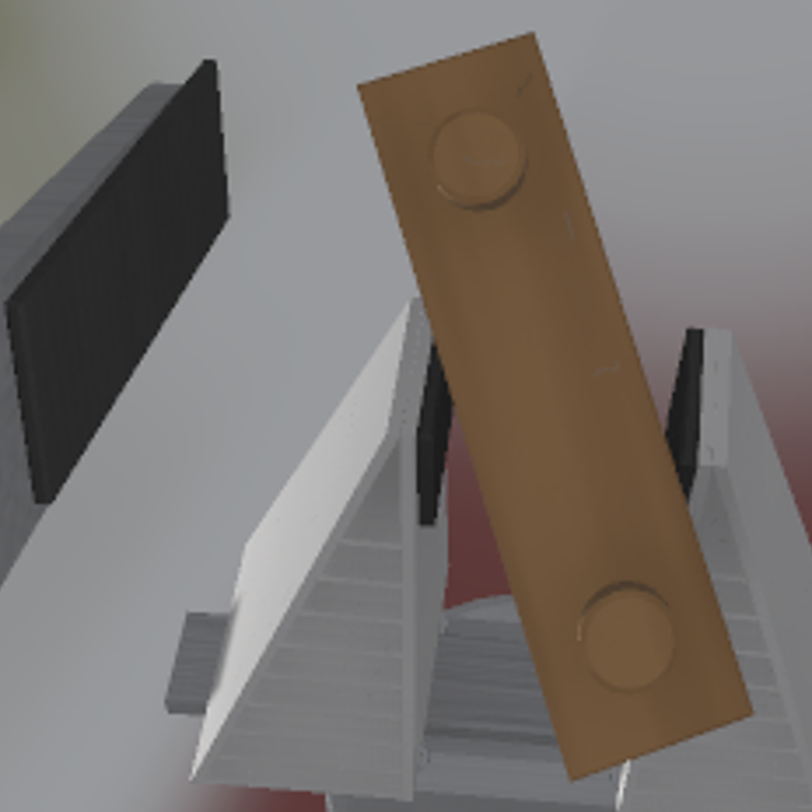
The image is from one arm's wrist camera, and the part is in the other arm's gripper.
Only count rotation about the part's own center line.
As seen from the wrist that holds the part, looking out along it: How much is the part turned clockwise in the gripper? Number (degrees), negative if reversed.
24
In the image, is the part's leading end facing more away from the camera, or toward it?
toward
